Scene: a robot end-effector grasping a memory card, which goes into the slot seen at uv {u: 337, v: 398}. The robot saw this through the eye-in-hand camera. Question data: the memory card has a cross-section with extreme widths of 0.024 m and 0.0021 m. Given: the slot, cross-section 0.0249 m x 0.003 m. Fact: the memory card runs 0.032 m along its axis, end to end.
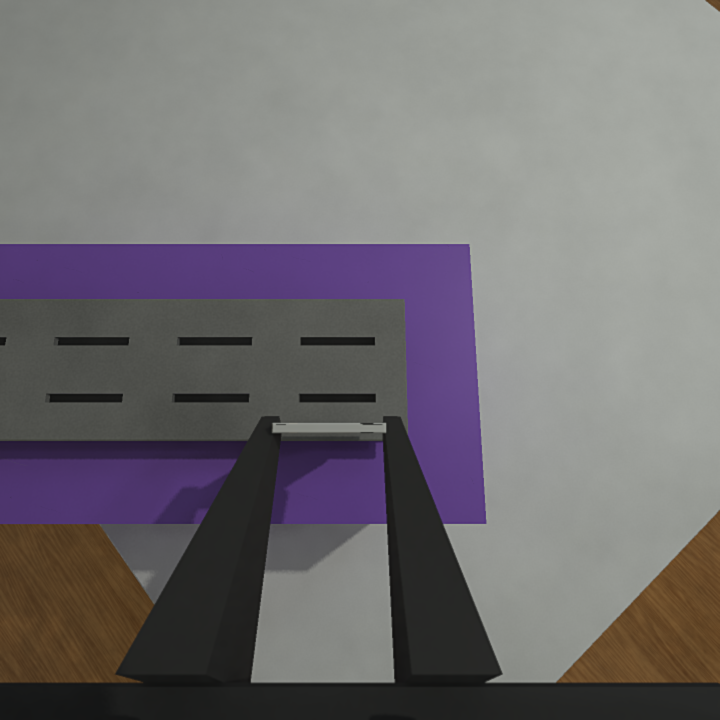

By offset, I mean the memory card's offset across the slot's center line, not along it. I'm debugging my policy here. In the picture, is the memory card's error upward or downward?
Downward
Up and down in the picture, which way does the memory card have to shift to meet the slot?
Up
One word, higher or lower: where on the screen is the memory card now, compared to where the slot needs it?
lower
